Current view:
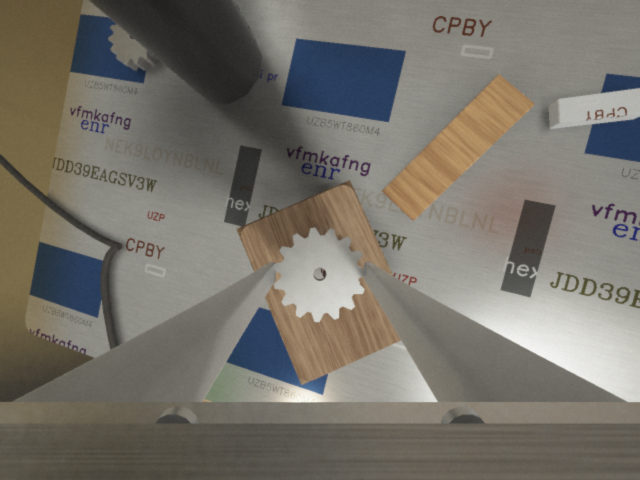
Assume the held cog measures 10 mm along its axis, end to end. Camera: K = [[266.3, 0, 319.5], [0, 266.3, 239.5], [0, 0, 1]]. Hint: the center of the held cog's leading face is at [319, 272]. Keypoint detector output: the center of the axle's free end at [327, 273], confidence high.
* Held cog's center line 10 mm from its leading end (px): [319, 274]
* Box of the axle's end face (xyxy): [322, 268, 332, 278]
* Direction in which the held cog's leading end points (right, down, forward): [-0.01, 0.04, 1.00]

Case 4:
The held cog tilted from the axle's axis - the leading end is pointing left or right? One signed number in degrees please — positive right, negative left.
-1
